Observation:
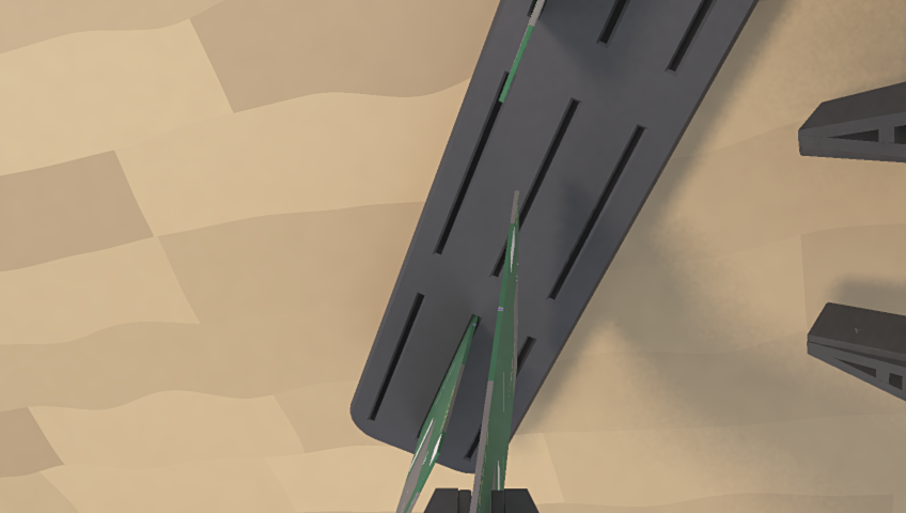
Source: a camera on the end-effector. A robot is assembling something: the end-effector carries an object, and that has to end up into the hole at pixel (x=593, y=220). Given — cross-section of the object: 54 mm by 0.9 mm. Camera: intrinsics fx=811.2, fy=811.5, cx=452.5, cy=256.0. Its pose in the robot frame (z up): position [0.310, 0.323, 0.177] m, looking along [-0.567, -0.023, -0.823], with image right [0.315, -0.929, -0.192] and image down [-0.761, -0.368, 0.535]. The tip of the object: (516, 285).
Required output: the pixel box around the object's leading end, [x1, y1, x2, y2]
[513, 195, 519, 362]
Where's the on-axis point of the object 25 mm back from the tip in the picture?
(506, 363)
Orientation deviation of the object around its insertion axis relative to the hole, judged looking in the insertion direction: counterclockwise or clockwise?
counterclockwise
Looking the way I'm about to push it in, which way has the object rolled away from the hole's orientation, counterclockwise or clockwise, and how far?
Counterclockwise, 20°.
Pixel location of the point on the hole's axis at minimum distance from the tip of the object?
(588, 275)
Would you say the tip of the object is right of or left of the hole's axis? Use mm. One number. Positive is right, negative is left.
-15.8
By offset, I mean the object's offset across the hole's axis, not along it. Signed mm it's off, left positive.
15.8 mm
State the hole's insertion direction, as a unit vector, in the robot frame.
[0.00, 0.00, -1.00]
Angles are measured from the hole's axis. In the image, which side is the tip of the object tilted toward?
Left
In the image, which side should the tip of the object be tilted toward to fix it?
Right
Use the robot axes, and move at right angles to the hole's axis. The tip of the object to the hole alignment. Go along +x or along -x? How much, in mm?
10.0 mm +x
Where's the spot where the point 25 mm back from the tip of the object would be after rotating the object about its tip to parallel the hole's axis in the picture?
(500, 353)
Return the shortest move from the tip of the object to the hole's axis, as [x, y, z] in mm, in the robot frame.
[10.0, -13.7, 0.0]
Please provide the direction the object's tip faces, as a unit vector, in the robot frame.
[0.09, 0.09, -0.99]
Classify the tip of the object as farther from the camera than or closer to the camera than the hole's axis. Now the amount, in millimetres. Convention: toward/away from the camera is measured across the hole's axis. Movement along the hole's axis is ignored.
6.1 mm farther
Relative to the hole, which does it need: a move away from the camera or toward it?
toward
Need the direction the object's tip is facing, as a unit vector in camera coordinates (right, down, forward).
[0.14, -0.63, 0.77]
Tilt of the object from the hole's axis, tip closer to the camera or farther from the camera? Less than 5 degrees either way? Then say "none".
closer
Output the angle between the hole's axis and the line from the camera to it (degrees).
30
